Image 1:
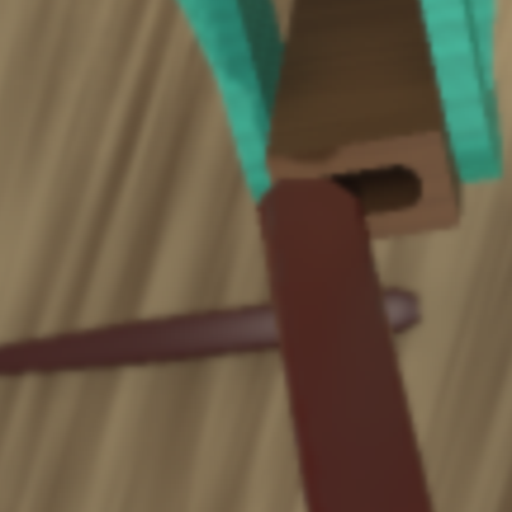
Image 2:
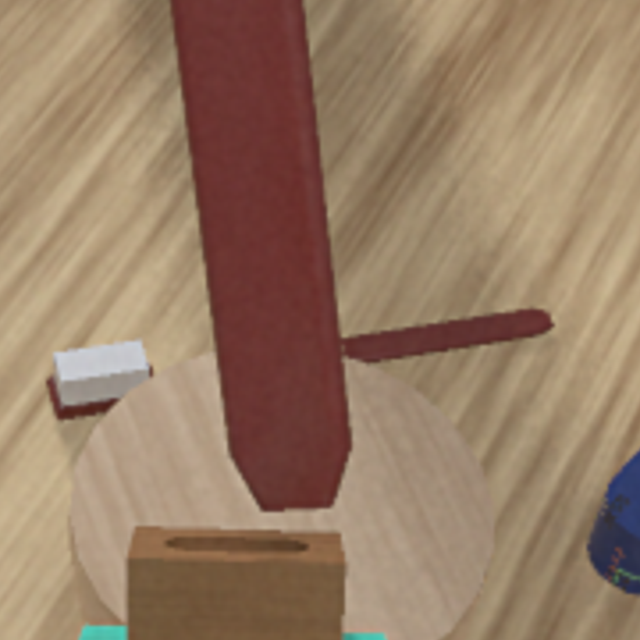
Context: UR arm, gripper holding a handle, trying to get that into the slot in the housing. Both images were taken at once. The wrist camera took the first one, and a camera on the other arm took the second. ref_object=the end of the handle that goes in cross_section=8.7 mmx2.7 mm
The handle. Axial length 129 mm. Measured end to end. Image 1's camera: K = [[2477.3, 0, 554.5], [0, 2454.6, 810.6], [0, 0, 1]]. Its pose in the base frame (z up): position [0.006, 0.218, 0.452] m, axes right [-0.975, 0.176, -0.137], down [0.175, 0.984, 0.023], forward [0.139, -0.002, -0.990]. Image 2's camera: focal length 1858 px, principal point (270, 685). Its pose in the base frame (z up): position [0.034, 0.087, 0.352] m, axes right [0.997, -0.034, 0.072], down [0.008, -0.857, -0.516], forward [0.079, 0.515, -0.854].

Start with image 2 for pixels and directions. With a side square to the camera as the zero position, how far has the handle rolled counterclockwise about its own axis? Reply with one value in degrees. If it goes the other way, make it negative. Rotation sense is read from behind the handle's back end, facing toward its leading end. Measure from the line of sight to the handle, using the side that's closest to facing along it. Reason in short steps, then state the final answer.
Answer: Across its leading end, its midline runs from (261, 509) to (334, 505)
Square to the camera, that would run from (259, 512) to (335, 502)
So it's rolled about 17° clockwise
Answer: -17
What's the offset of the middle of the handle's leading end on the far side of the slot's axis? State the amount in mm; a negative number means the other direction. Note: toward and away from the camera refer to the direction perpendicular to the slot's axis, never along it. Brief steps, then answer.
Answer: Image 2: leading end at (297, 507), slot at (237, 544)
Image 1: leading end at (305, 187), slot at (363, 193)
Let g be the gap along the axis, d the offset away from image 2's camera, and s the offset to the right in image 2
s ≈ 4.1 mm
In image 2 it looks 2.7 mm out along the axis: 0.97 g + 0.25 d = 2.7
In image 1 it looks 0.2 mm out along the axis: 0.45 g + 0.85 d + 0.26 s = 0.2
Solving: g = 3.5 mm, d = -2.9 mm
Answer: -2.9
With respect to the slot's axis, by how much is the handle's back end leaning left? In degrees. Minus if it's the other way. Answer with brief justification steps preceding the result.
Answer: Leading end at (297, 507)
30 mm back along its center line: (241, 47)
If it were straight, that would be at (315, 44)
The difference has a component of 73.3 px left
At about 15.79 px/mm, that's 73.3 / 15.79 = 4.6 mm
Its back end leans asin(4.6 / 30) = 9° that way, so its leading end points right
Answer: +9
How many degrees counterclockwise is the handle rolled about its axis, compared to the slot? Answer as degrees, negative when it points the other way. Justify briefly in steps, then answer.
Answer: Across its leading end, its midline runs from (261, 509) to (334, 505)
Matched to the slot, that would run from (259, 512) to (335, 503)
So it's rolled about 17° clockwise
Answer: -17
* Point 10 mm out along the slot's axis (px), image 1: (357, 249)
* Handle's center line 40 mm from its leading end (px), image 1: (354, 432)
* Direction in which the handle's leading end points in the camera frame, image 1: [-0.16, -0.63, 0.76]
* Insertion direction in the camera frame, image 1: [-0.01, -0.65, 0.76]
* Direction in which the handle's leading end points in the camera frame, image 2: [0.12, 0.94, 0.31]
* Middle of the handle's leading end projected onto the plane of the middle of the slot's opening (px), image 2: (295, 557)
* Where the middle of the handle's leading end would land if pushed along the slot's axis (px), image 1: (308, 168)
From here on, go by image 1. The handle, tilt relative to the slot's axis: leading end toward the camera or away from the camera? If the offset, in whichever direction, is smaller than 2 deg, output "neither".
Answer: Away
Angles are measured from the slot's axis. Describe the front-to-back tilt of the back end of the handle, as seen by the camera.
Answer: Leaning toward the camera
